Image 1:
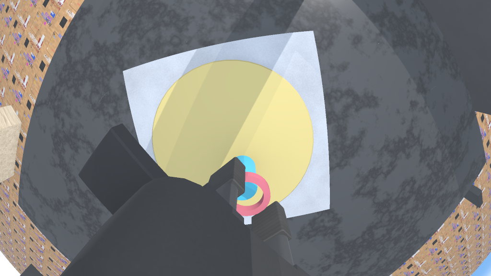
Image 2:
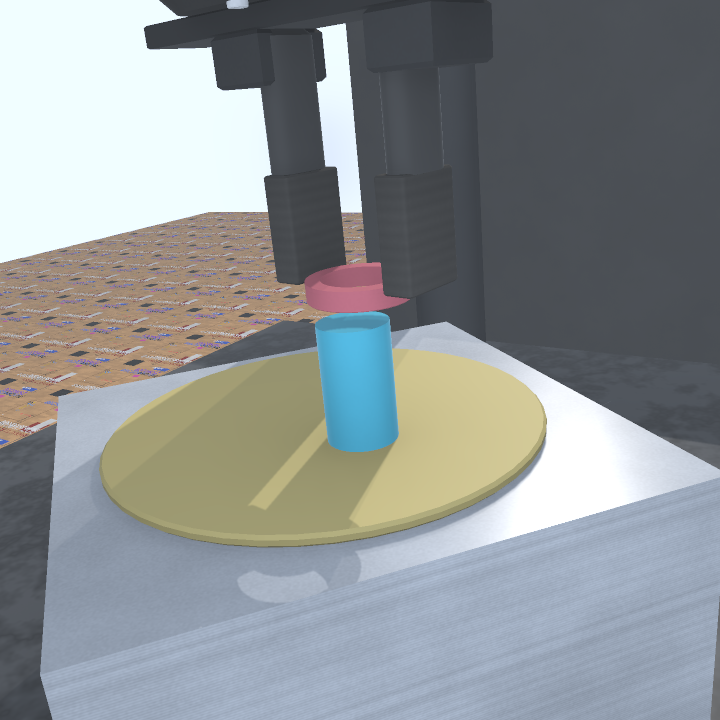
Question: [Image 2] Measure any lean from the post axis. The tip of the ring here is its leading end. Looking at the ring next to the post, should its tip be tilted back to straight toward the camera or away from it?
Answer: Its tip should be tilted back toward the camera.
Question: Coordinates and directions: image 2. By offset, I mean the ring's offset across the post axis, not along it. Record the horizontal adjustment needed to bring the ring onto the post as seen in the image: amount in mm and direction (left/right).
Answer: 2.9 mm left
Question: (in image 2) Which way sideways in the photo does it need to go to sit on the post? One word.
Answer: left
